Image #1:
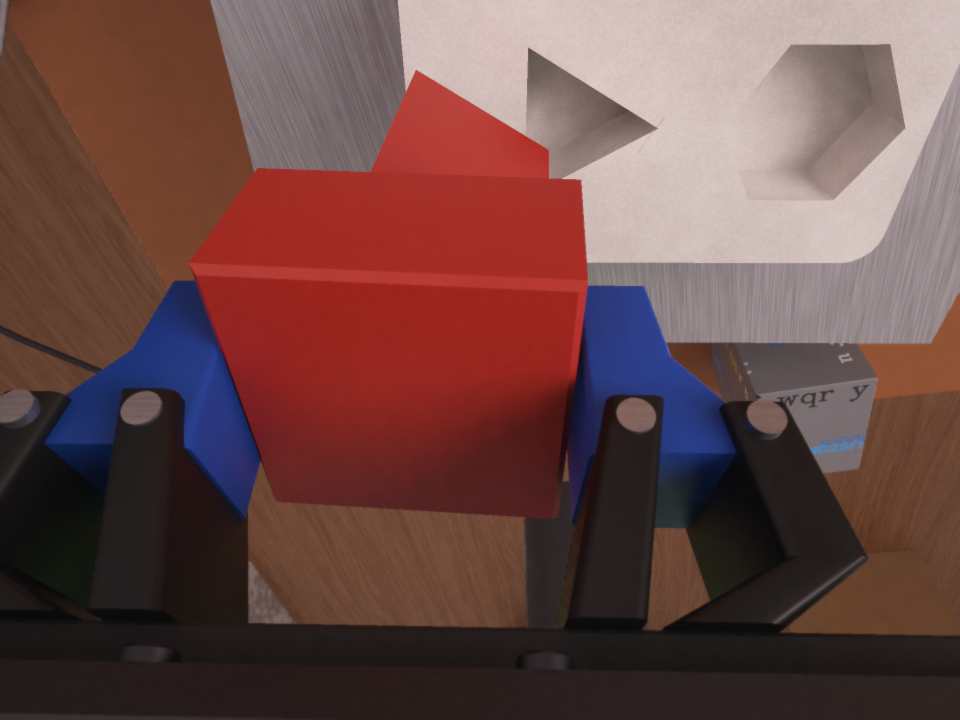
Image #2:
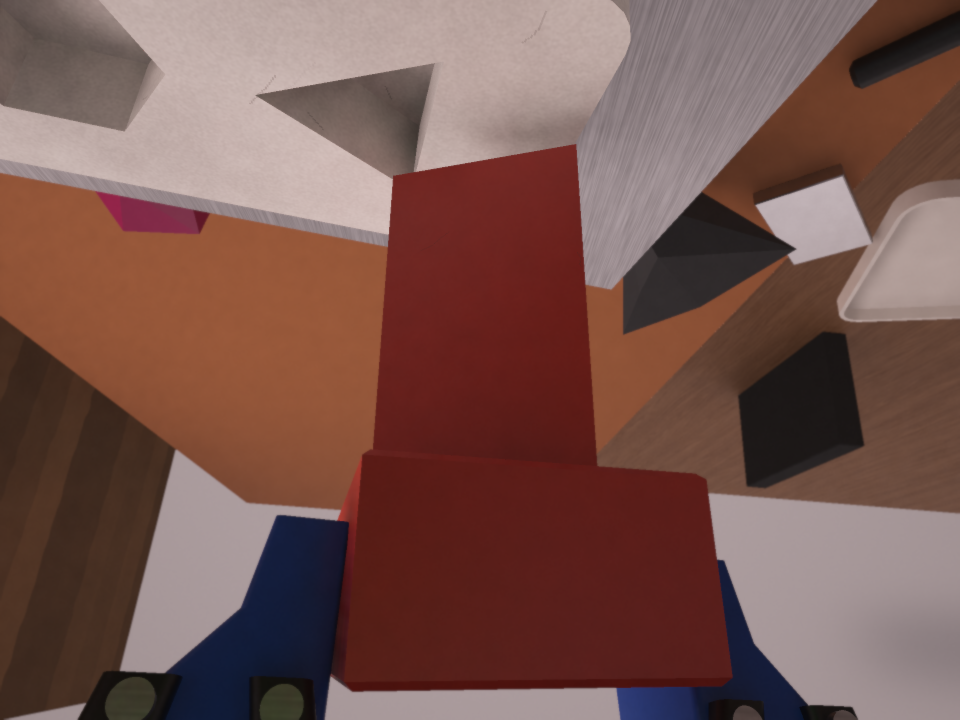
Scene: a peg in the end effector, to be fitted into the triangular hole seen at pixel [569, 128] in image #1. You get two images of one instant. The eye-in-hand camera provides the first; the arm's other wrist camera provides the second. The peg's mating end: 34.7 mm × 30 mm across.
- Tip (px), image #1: [463, 147]
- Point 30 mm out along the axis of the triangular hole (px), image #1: [580, 183]
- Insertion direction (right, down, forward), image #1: [0.02, -0.66, 0.76]
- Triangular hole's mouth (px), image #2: [370, 121]
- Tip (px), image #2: [494, 193]
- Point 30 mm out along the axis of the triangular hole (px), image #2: [348, 253]
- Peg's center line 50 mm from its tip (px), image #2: [495, 439]
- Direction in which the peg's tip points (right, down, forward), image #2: [0.00, -0.92, 0.40]
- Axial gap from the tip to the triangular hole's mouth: 10.7 mm
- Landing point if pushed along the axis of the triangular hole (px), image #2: [497, 150]
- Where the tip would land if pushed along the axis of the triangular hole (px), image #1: [465, 129]
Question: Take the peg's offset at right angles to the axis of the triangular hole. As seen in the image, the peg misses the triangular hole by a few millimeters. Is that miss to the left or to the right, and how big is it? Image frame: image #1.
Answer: To the left, 25.6 mm
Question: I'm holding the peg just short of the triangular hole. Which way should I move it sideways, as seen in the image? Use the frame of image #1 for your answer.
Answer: Right.
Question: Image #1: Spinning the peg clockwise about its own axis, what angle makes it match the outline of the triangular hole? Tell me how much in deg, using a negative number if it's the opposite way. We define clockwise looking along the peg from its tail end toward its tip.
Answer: -0.6
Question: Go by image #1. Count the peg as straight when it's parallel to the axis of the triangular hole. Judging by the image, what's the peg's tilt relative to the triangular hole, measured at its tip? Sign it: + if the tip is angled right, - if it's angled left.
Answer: 3.2°
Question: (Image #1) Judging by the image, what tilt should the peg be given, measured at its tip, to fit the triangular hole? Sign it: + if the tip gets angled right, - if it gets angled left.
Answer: -3.2°
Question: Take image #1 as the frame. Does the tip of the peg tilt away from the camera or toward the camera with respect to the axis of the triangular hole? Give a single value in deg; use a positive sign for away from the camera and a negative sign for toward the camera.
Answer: -1.2
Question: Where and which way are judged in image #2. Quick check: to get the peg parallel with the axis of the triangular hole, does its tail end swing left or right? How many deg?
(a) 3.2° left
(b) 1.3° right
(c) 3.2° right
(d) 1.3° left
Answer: a
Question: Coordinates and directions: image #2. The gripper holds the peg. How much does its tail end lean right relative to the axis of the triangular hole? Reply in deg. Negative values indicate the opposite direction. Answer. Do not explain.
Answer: 3.2
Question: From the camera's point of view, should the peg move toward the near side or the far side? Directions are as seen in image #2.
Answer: Toward the near side.
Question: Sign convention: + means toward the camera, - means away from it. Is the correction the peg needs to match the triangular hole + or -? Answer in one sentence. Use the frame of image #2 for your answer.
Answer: The correction is +.
